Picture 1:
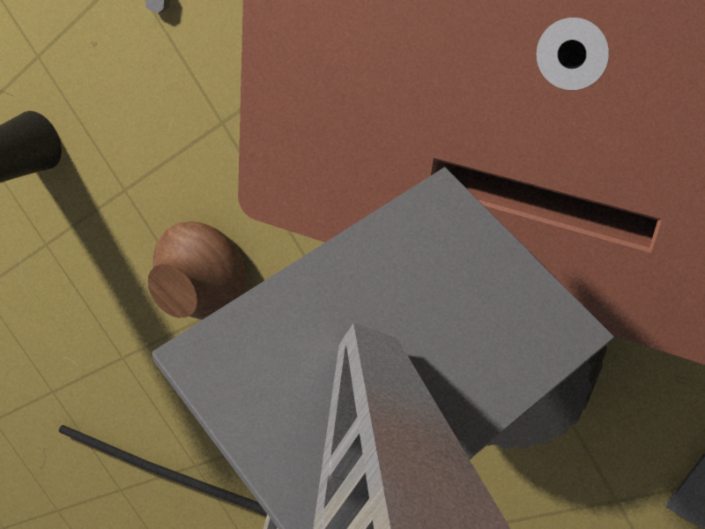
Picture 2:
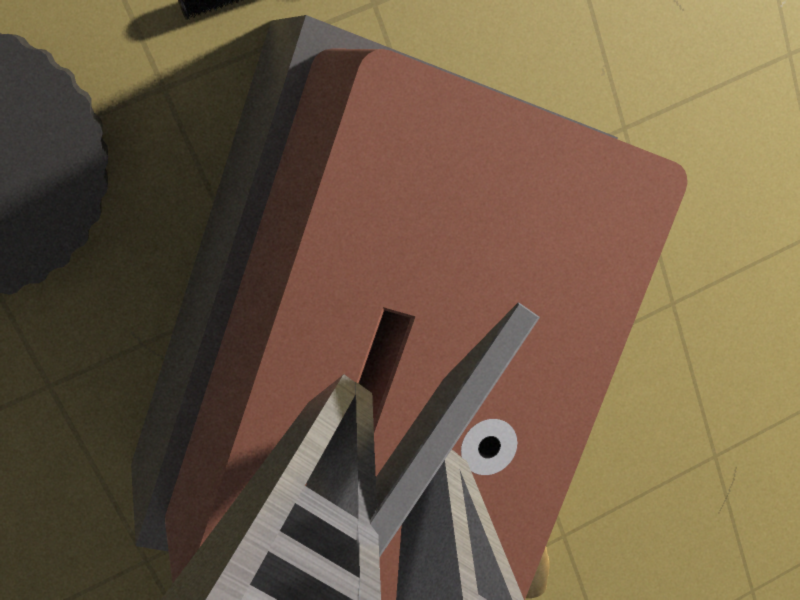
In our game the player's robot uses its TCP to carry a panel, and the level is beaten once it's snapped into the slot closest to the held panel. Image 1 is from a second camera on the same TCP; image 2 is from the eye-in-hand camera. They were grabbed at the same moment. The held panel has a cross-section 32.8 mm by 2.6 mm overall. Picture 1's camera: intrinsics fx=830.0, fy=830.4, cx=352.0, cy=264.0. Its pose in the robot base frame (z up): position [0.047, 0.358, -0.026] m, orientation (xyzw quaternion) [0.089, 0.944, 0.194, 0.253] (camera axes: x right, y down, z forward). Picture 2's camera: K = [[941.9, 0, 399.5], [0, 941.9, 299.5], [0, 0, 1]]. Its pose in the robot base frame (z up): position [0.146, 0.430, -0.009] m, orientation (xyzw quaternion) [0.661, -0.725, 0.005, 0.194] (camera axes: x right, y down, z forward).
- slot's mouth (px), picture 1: [538, 203]
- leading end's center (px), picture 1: [523, 252]
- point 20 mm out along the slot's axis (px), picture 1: [499, 255]
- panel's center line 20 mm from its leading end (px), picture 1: [416, 330]
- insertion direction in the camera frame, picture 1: [0.44, -0.41, 0.80]
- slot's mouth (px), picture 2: [362, 416]
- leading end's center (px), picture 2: [387, 476]
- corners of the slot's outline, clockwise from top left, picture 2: [384, 310], [411, 318], [340, 518], [314, 512]
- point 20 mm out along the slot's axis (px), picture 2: [398, 469]
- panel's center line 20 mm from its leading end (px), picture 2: [402, 467]
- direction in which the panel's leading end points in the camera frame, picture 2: [-0.11, 0.24, 0.97]
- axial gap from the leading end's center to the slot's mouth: 17 mm
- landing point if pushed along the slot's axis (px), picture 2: [357, 431]
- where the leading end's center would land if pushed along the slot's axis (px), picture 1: [554, 207]

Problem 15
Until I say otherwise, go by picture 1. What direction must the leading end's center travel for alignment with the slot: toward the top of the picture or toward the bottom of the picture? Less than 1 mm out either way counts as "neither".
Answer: neither

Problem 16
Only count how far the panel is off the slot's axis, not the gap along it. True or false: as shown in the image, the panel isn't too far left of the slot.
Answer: True

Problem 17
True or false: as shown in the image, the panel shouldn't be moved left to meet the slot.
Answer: False

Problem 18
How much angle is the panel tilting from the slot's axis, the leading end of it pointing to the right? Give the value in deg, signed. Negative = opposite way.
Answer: 25.3

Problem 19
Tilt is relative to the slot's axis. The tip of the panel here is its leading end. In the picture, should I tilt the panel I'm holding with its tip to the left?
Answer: Yes

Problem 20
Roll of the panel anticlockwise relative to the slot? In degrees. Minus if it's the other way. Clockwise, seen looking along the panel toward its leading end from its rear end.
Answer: -20.4

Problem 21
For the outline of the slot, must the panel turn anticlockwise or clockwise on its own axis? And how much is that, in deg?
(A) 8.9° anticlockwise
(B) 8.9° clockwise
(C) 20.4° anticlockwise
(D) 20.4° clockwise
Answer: C

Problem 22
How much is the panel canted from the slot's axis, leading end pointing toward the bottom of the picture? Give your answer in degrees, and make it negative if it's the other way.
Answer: -15.2

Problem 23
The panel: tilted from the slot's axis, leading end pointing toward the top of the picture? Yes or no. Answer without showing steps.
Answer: yes

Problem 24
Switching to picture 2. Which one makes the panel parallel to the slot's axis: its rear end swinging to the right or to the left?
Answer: right

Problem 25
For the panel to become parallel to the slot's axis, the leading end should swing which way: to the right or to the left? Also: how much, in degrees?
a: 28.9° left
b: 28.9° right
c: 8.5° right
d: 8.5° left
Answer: d
